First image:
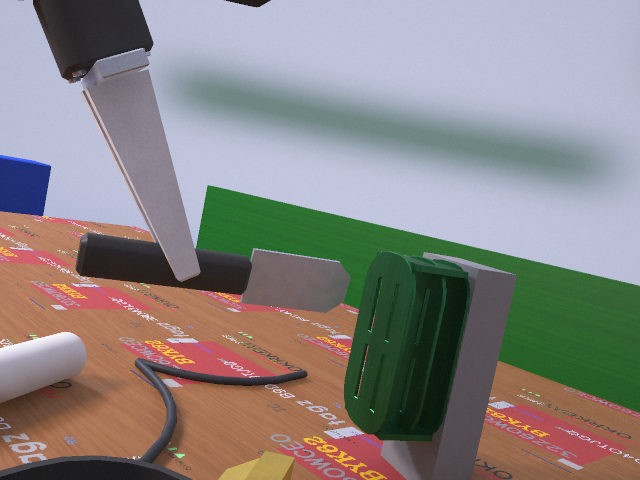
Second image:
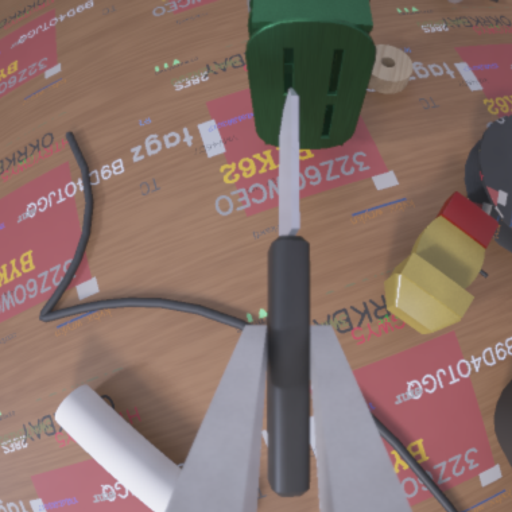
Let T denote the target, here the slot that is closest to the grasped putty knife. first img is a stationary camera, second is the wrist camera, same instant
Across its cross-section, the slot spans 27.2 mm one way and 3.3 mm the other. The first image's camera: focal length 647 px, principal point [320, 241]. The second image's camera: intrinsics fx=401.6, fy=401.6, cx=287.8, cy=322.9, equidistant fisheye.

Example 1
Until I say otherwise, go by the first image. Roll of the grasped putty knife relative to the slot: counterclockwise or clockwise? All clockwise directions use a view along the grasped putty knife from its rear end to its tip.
Clockwise

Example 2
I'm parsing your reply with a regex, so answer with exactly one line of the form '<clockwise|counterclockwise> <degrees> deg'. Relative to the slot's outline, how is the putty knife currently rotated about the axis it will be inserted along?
clockwise 9 deg

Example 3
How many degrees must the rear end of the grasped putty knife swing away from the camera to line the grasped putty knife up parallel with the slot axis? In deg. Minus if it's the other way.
0

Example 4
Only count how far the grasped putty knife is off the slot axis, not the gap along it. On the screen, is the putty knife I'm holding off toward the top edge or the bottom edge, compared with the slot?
top

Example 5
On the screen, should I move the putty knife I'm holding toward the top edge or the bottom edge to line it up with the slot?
bottom

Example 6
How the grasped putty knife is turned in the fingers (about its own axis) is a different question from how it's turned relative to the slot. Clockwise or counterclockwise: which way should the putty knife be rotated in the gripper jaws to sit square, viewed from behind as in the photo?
Counterclockwise

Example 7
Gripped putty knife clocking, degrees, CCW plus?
-9°
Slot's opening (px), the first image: [375, 304]
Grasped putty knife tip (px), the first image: [346, 289]
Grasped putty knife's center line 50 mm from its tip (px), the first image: [249, 276]
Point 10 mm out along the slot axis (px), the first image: [357, 301]
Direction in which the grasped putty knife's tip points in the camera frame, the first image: [0.90, 0.15, 0.42]
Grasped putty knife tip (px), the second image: [288, 99]
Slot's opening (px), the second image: [288, 72]
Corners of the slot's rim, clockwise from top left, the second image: [283, 48], [293, 48], [292, 94], [284, 94]
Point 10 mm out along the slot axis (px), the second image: [288, 93]
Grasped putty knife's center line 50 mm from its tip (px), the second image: [288, 238]
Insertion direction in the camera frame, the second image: [0.00, -1.00, 0.08]
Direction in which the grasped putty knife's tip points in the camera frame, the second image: [0.00, -1.00, 0.08]
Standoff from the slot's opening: 17 mm
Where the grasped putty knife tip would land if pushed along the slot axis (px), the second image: [288, 63]
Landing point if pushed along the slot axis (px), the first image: [377, 293]
